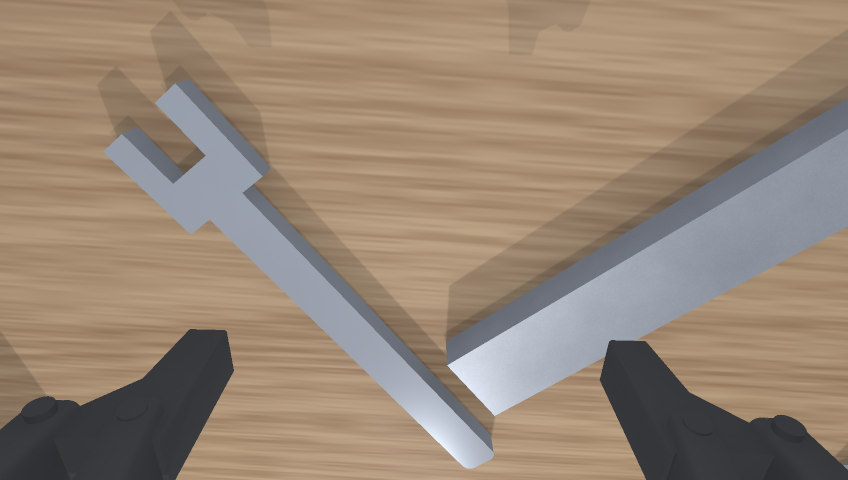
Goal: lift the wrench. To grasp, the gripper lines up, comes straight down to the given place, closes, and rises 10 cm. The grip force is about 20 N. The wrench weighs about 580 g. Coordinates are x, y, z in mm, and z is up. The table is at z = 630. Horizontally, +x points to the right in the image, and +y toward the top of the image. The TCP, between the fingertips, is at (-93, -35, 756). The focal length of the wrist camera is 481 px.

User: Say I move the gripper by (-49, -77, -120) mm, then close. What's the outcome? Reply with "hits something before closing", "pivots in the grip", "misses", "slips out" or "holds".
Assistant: pivots in the grip

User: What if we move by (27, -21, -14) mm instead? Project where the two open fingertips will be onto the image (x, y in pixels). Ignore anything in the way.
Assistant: (365, 379) and (675, 387)

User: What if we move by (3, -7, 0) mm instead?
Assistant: (247, 376) and (610, 386)

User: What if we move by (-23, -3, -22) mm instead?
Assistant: (178, 304) and (489, 312)

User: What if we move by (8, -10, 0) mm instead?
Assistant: (273, 385) and (632, 394)

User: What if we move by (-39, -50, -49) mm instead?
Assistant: (196, 374) and (426, 380)
